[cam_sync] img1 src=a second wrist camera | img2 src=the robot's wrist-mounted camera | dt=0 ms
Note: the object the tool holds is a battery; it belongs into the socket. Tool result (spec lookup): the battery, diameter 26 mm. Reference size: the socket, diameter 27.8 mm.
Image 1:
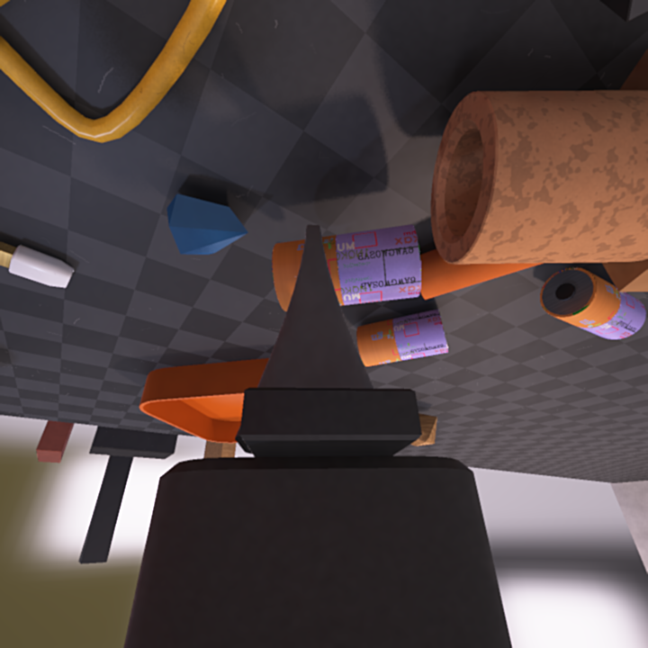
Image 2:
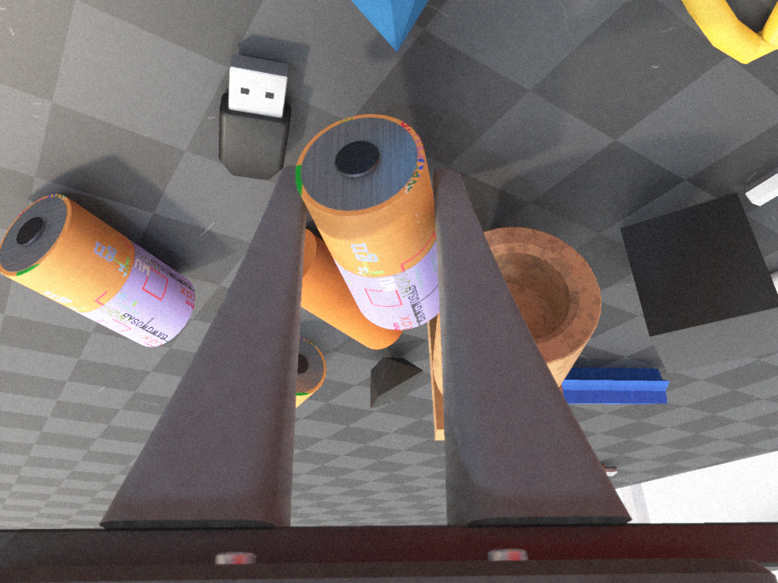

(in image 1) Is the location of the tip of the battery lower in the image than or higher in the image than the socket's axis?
Lower
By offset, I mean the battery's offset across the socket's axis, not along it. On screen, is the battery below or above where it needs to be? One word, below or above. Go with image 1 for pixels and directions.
below
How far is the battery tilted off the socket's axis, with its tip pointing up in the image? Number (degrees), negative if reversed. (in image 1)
7
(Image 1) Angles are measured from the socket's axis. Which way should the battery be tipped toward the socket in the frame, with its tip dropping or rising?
dropping
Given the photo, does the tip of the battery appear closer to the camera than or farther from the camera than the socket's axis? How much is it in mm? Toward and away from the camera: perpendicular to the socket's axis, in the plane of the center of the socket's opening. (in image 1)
22.4 mm farther
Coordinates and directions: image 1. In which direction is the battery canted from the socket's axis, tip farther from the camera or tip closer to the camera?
Closer
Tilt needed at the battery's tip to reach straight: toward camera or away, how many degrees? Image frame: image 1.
Away, 7°
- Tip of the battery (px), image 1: (415, 260)
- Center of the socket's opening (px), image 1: (455, 185)
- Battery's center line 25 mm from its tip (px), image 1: (346, 269)
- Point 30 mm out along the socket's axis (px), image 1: (348, 186)
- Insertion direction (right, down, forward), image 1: [1.00, -0.02, 0.01]
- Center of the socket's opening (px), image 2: (520, 291)
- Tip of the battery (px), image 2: (402, 286)
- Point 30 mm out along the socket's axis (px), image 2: (542, 226)
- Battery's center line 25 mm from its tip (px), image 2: (383, 233)
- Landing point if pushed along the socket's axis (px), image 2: (402, 293)
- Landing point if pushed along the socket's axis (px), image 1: (425, 260)
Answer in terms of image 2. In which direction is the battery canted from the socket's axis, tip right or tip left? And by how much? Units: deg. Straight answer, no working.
9° right
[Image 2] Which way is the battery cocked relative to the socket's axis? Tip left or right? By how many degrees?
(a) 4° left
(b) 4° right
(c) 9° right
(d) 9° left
c
